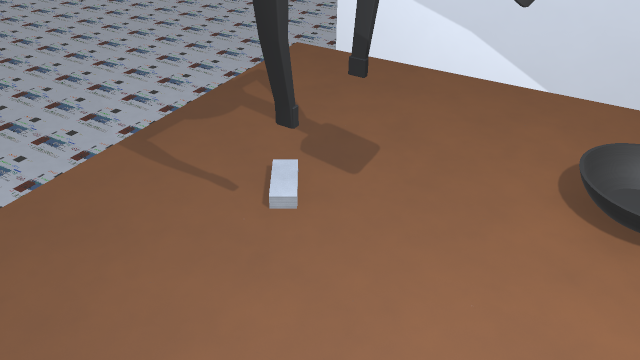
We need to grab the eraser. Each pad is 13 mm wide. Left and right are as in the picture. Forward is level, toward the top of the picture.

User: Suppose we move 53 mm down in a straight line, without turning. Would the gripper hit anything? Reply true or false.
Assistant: false
